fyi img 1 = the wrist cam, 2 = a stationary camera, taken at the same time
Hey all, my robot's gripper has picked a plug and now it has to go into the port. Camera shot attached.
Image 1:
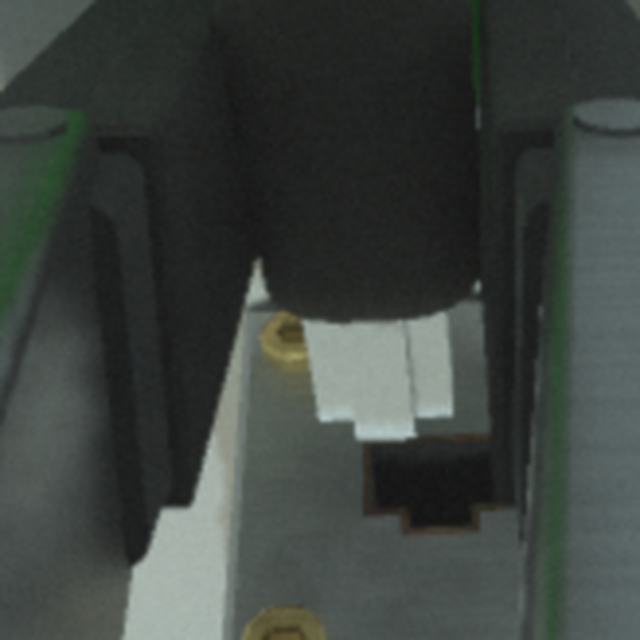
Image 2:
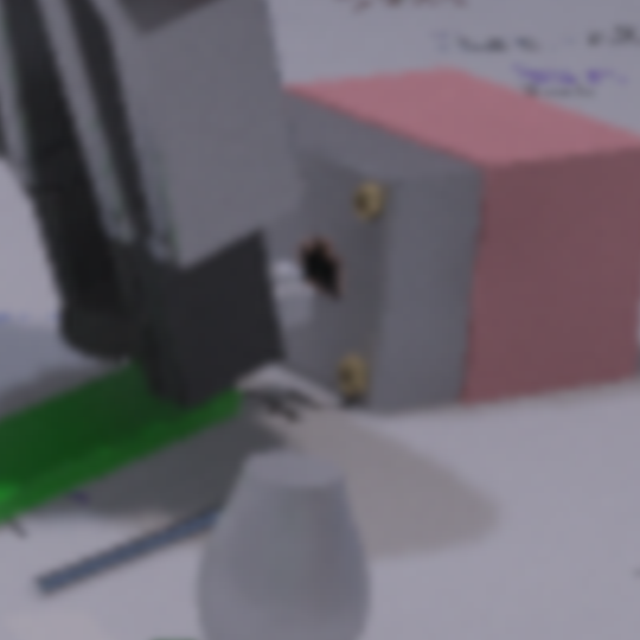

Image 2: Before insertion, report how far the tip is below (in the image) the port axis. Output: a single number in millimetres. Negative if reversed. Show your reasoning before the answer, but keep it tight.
Tip at [291, 294], port at [319, 270]
Gap along the axis ≈ 9.1 mm
Pushed straight in, it lands at [332, 289]
Its miss has a component of 20.3 px down in the image
Scale that way ≈ 5.35 px/mm
Offset = 20.3 / 5.35 = 3.8 mm
So: 3.8

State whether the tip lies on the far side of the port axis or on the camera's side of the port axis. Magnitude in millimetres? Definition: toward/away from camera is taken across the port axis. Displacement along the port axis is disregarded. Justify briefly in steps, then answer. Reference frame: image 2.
Image 2: tip at [291, 294], port at [319, 270]
Image 1: tip at [387, 390], port at [437, 473]
Let g be the gap along the axis, d the offset away from image 2's camera, and s the offset downward in image 2
s ≈ 3.8 mm
In image 2 it looks 5.6 mm out along the axis: 0.81 g + 0.59 d = 5.6
In image 1 it looks -4.1 mm across the axis (right is positive): 0.93 d - 0.37 s = -4.1
Solving: g = 9.0 mm, d = -2.9 mm
So: Camera's side, 2.9 mm
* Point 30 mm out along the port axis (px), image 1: [427, 240]
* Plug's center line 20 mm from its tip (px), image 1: [368, 227]
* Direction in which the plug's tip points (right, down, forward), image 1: [0.06, 0.75, 0.66]
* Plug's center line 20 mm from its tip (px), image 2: [204, 309]
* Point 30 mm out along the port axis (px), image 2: [186, 288]
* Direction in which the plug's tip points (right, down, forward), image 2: [0.90, -0.13, 0.42]
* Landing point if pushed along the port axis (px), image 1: [392, 453]

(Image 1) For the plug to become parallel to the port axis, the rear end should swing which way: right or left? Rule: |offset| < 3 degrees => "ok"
ok

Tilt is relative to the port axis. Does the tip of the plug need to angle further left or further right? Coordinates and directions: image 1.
Further left

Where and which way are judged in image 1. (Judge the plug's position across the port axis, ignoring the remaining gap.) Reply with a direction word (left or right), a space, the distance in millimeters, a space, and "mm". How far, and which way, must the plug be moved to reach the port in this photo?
right 4.1 mm

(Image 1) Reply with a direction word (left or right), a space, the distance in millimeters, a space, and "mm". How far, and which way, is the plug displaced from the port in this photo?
left 4.1 mm
